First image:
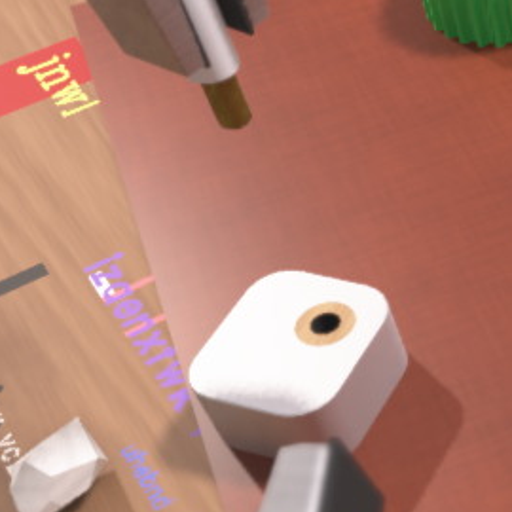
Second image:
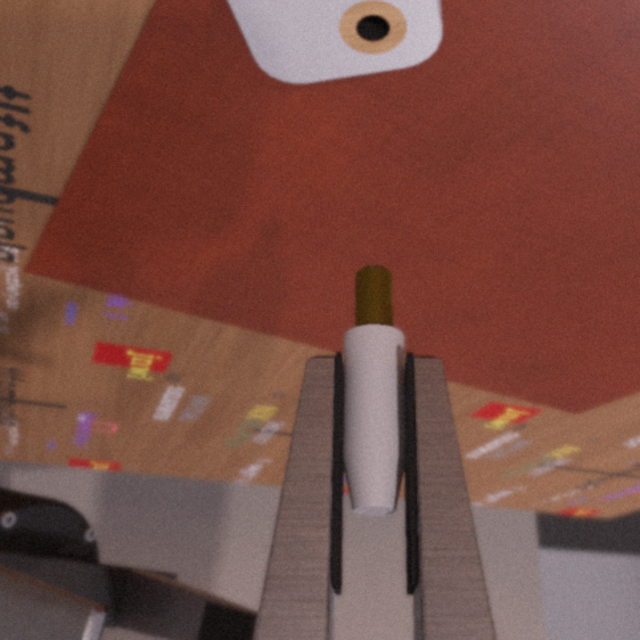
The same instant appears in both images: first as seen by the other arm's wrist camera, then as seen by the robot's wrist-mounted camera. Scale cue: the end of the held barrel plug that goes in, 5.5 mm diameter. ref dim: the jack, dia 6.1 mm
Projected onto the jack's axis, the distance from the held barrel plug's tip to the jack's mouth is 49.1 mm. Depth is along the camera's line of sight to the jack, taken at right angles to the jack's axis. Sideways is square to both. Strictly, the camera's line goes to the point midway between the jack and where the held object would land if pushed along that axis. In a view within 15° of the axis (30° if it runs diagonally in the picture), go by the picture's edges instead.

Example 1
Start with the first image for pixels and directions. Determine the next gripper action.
It's lined up and straight, so push it straight in.
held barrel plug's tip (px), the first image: (236, 122)
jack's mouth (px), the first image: (325, 323)
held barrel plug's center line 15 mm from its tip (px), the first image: (202, 45)
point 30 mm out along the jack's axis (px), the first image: (275, 209)
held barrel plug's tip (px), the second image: (373, 271)
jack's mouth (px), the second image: (373, 28)
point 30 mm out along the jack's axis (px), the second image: (373, 166)
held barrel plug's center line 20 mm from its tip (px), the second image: (374, 396)
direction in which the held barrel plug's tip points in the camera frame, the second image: [0.00, -0.91, 0.41]
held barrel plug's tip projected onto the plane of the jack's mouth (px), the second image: (372, 28)
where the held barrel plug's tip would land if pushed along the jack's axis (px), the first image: (325, 324)

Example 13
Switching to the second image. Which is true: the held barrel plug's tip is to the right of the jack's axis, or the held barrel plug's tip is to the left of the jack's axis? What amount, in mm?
0 mm

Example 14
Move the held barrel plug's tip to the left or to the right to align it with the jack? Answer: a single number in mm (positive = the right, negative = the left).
0

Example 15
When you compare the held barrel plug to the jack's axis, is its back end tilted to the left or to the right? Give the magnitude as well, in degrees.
0°
